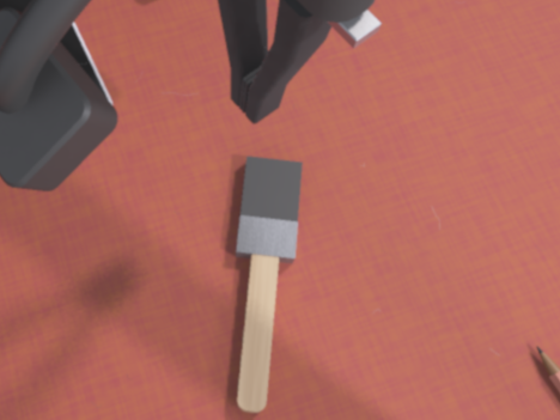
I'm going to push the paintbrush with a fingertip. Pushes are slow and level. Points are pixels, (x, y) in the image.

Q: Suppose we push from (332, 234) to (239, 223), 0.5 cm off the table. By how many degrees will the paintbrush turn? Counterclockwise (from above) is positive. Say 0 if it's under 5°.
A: 31

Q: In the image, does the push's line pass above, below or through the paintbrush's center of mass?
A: Above it

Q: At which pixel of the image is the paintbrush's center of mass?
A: (264, 258)

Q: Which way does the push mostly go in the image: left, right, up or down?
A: left
